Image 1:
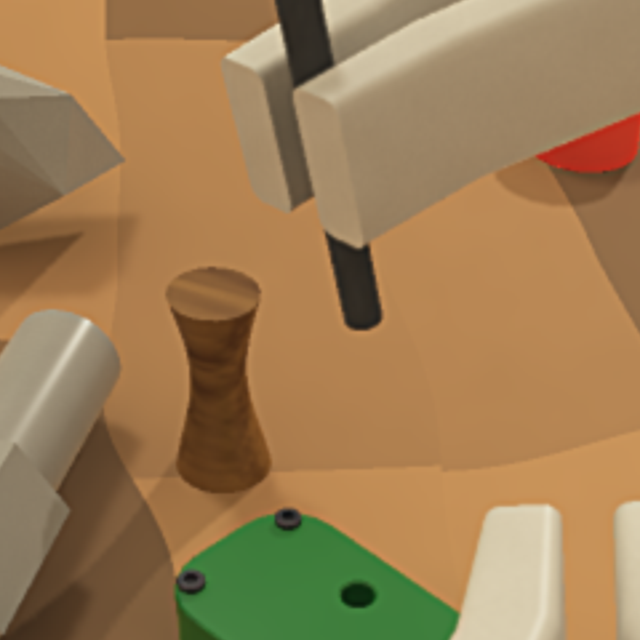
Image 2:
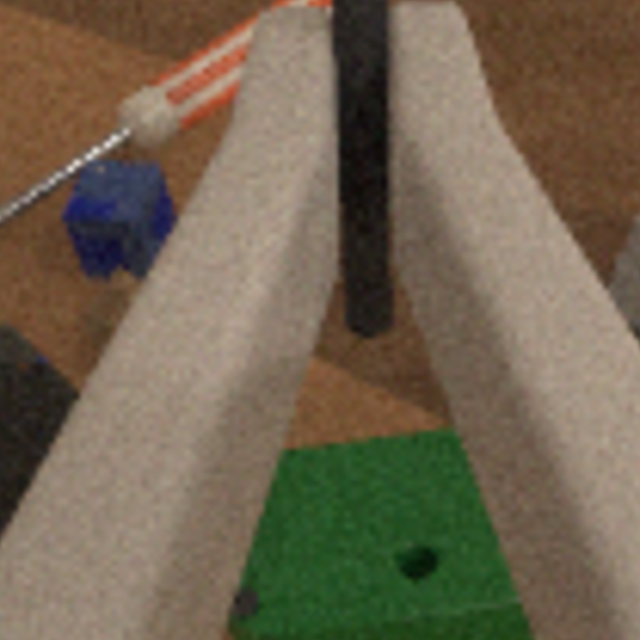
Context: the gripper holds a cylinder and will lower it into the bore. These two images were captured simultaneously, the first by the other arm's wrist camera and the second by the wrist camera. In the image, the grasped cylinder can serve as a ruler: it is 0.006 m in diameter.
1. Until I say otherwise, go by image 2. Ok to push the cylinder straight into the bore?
No. Swing the cylinder's tail end 7 degrees to the left and 8 degrees toward the viewer, pivoting on its lower end. Then guide it straight in.

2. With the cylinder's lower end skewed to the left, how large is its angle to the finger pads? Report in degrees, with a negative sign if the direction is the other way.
0
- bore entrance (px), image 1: (358, 594)
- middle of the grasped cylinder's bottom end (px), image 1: (363, 320)
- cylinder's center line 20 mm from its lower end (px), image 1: (340, 205)
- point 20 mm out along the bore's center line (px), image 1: (359, 511)
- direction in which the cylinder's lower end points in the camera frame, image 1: [0.09, 0.67, 0.74]
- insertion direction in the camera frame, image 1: [-0.09, 0.69, 0.72]
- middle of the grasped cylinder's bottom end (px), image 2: (369, 323)
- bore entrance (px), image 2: (417, 560)
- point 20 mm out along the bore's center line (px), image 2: (403, 492)
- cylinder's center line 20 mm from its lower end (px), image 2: (365, 195)
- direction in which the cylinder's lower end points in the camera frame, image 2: [0.05, 0.83, 0.56]
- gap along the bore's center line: 59 mm
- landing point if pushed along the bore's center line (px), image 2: (417, 559)
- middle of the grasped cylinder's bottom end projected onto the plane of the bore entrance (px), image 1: (357, 594)

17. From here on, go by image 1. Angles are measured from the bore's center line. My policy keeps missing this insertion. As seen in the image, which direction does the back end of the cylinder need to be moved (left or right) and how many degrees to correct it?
Right, 11 degrees

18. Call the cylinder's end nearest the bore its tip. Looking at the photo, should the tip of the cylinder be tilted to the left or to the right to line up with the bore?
To the left.
